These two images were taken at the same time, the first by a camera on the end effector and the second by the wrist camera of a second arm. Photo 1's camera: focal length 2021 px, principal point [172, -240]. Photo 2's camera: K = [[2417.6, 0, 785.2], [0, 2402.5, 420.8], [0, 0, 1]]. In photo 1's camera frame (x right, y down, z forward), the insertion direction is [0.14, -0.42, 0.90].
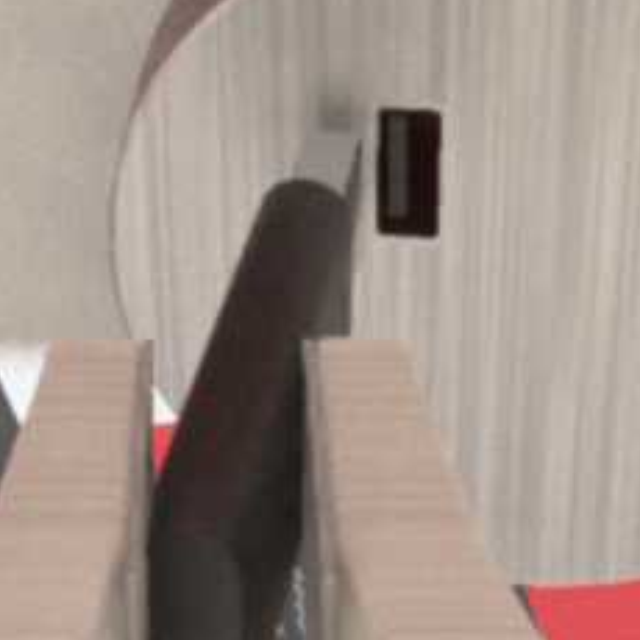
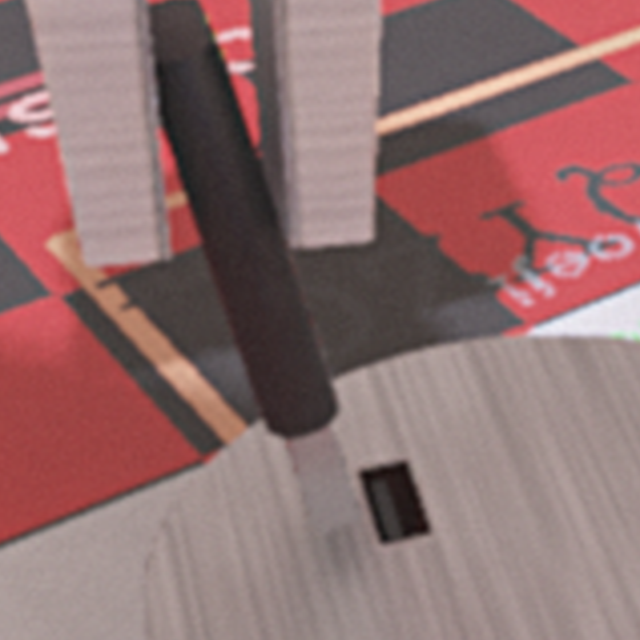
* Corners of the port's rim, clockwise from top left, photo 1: [376, 106], [442, 109], [439, 239], [375, 235]

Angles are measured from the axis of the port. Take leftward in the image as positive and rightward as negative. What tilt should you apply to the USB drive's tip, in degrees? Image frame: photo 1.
6°
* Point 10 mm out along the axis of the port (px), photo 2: [379, 418]
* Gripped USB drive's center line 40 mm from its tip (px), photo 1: [225, 534]
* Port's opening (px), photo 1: [408, 173]
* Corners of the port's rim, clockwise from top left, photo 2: [355, 470], [408, 458], [434, 534], [380, 547]

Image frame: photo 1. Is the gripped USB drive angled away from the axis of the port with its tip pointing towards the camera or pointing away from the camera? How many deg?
Away, 5°

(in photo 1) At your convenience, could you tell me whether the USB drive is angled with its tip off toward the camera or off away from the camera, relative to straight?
Away
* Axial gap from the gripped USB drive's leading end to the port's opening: 2.7 mm
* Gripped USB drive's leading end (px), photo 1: [333, 196]
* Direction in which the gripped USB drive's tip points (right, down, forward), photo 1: [0.24, -0.33, 0.91]
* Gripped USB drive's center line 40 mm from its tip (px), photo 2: [204, 122]
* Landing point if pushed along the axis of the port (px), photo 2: [335, 519]
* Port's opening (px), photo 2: [394, 501]
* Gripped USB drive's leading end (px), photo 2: [330, 496]

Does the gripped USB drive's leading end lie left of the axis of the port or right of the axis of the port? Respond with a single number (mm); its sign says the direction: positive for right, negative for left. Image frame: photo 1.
-5.8
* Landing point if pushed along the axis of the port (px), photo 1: [335, 175]

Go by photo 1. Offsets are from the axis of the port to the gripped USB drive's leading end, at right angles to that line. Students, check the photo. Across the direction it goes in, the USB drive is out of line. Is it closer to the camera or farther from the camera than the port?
Farther
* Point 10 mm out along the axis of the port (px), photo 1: [404, 252]

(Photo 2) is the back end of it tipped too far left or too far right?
left

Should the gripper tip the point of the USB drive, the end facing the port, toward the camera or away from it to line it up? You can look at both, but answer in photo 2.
Away from it
